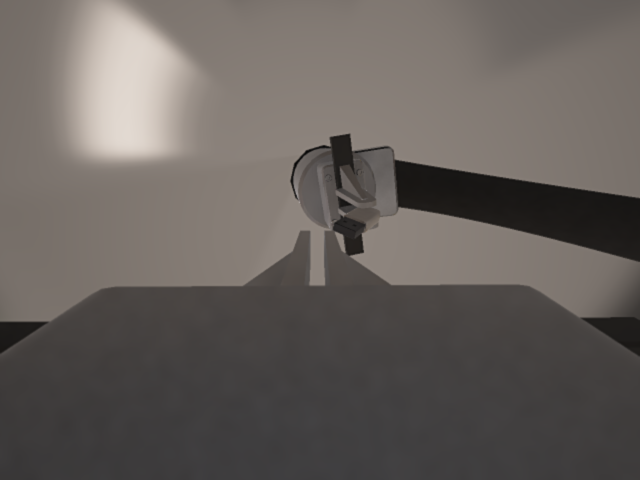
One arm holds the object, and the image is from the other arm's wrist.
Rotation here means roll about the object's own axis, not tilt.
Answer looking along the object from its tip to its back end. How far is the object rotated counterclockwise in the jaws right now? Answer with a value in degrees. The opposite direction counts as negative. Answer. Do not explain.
-20
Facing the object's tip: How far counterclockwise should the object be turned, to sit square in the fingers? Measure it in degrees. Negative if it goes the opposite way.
20
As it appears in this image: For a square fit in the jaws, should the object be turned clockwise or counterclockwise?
counterclockwise
